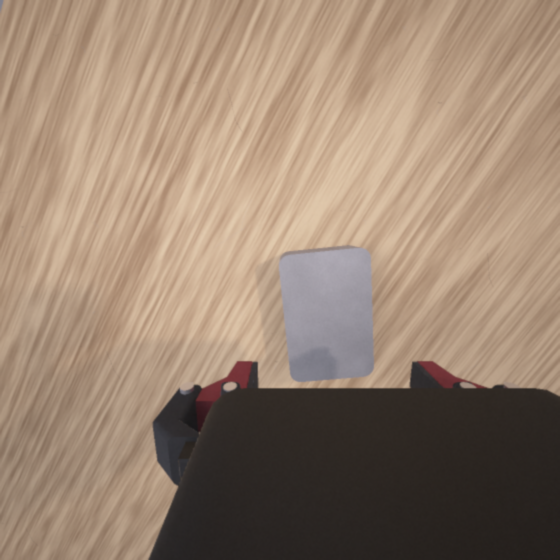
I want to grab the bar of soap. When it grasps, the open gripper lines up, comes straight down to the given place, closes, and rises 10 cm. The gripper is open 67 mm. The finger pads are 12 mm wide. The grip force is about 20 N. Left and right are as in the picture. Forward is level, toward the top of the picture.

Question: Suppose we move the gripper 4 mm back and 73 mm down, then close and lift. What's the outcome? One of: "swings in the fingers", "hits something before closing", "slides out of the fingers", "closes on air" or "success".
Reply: hits something before closing
